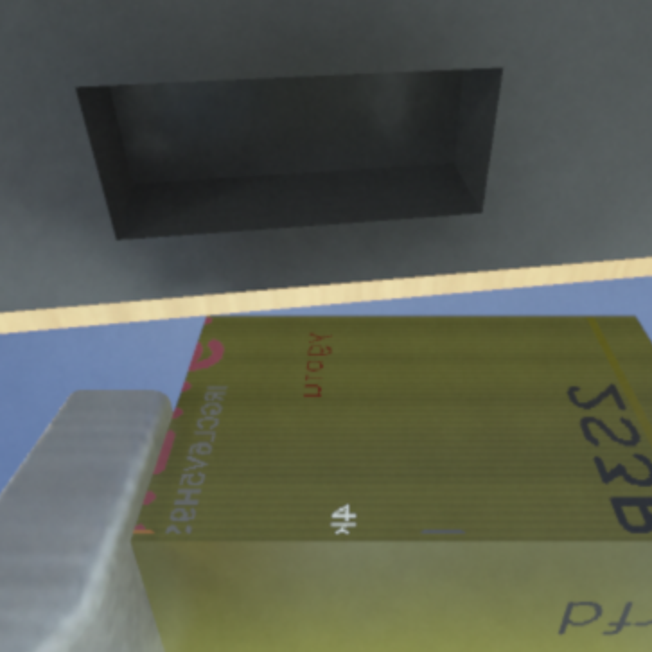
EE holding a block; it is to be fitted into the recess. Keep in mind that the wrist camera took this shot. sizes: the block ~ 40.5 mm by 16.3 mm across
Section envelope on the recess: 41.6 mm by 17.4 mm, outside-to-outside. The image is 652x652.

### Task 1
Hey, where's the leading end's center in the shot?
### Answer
(416, 380)
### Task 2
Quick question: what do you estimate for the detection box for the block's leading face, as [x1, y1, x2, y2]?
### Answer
[206, 315, 635, 436]
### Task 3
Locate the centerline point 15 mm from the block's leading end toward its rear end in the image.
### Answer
(431, 508)
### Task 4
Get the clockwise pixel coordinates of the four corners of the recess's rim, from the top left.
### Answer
(74, 86), (503, 67), (482, 213), (116, 240)
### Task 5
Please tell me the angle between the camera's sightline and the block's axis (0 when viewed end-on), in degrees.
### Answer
43
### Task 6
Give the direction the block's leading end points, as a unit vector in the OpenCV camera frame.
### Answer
[0.00, -0.53, 0.85]
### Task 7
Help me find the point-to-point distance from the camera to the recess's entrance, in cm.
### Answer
6.7 cm
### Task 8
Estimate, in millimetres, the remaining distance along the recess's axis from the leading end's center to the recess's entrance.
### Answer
17.4 mm
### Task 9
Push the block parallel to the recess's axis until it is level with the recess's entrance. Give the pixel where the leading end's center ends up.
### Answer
(385, 275)
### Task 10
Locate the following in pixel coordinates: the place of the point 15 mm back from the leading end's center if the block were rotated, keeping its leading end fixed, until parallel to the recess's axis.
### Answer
(456, 515)
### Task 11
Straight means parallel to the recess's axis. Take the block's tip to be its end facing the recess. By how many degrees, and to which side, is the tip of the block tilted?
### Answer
7° to the right
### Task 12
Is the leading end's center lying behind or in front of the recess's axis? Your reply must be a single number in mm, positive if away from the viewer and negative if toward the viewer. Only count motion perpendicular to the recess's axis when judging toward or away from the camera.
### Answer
18.3
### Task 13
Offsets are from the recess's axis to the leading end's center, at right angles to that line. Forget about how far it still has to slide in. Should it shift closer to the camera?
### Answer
Yes
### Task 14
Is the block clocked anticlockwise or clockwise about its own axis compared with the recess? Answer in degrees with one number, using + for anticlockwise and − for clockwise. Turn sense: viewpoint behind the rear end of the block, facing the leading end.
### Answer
0
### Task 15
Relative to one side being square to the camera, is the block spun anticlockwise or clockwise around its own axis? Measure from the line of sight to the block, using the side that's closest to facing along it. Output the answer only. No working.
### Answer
Clockwise
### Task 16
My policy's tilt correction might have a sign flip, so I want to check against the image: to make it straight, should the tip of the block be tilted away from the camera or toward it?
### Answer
The tip should be tilted toward the camera.
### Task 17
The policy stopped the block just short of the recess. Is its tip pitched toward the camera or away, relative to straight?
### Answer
Its tip is pitched away from the camera.
